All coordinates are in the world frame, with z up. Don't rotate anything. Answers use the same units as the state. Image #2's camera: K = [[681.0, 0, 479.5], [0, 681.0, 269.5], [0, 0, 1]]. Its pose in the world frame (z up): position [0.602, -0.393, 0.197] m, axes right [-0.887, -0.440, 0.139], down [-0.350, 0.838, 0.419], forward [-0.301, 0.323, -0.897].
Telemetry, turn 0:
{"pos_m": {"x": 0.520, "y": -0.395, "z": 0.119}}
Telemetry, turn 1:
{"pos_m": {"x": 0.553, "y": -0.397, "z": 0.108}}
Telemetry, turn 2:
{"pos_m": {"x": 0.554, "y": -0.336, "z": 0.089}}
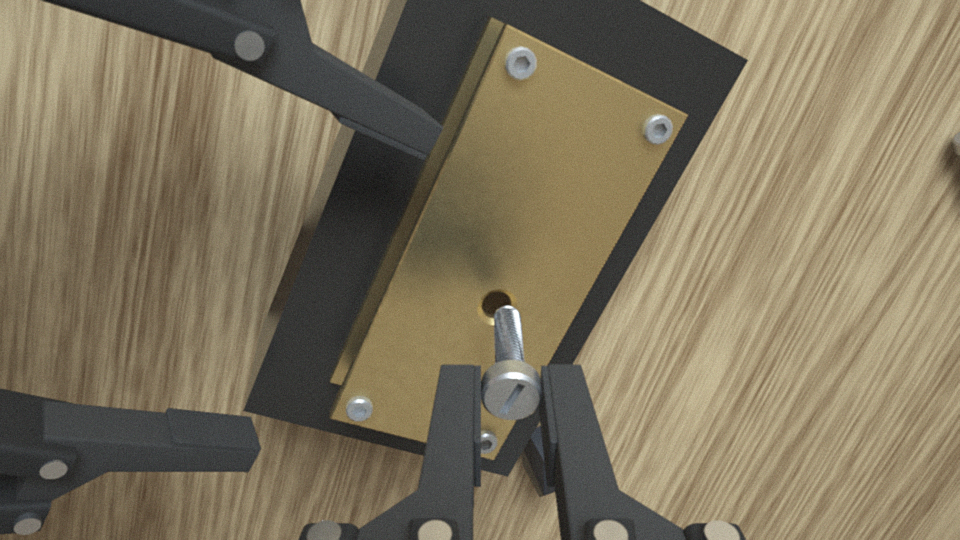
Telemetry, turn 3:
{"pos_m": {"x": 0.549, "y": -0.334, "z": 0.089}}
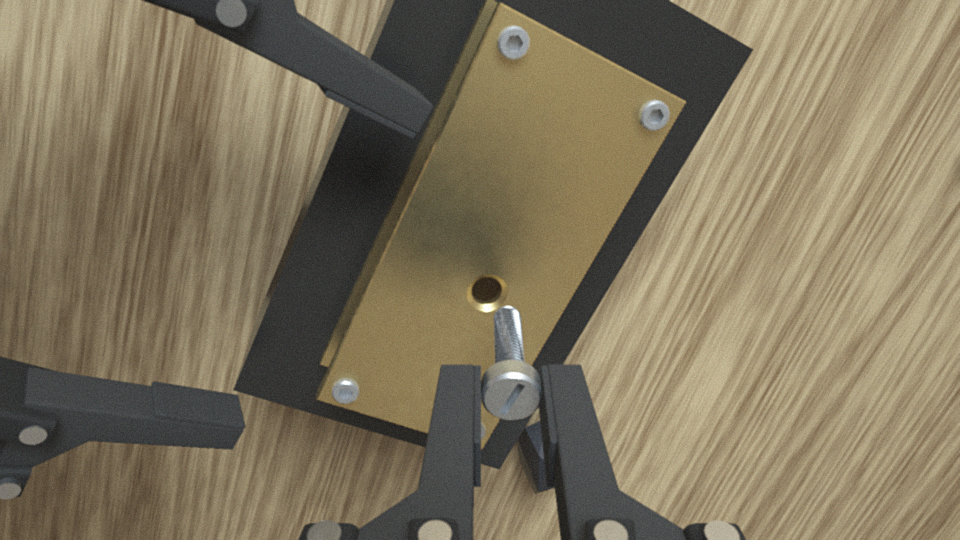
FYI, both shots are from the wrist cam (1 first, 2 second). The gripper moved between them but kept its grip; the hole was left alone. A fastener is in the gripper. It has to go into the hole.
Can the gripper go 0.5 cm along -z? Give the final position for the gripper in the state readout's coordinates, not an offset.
{"x": 0.549, "y": -0.334, "z": 0.084}

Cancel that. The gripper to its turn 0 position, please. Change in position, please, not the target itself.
{"x": -0.029, "y": -0.061, "z": 0.030}
